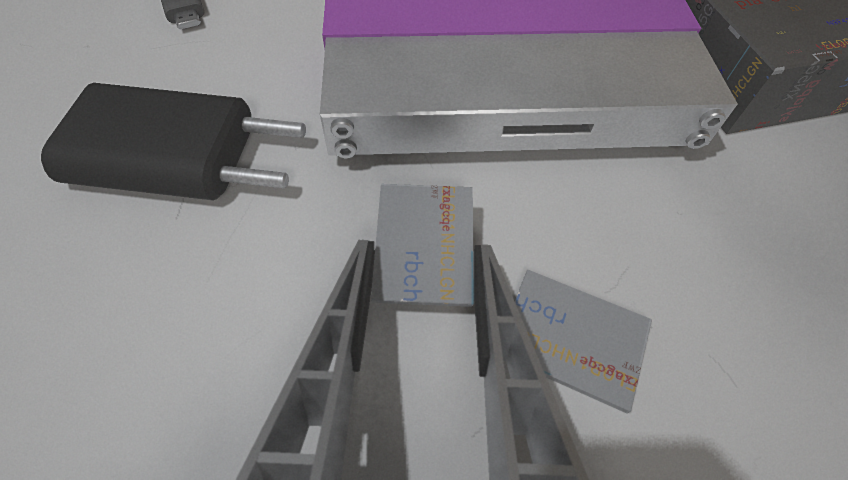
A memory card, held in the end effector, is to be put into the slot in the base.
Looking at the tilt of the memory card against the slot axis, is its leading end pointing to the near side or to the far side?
Near side
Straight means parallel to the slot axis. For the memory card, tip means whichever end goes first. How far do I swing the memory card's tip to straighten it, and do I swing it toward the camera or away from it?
5.0°, away from the camera
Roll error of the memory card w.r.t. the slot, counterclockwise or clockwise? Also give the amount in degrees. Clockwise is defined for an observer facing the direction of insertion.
0.5° counterclockwise
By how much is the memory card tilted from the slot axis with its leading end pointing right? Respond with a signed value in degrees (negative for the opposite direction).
6.4
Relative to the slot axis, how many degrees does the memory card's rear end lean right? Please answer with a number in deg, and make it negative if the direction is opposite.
-6.4
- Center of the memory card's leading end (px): (426, 187)
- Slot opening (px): (548, 130)
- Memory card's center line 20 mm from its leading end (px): (423, 256)
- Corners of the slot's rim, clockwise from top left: (504, 127), (594, 124), (591, 133), (502, 135)
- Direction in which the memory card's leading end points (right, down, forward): [0.04, -0.89, 0.45]
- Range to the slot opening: 14.6 cm
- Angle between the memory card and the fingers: 22.3°
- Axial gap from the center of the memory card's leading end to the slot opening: 16 mm
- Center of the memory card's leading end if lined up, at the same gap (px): (560, 175)
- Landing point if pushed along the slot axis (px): (423, 141)
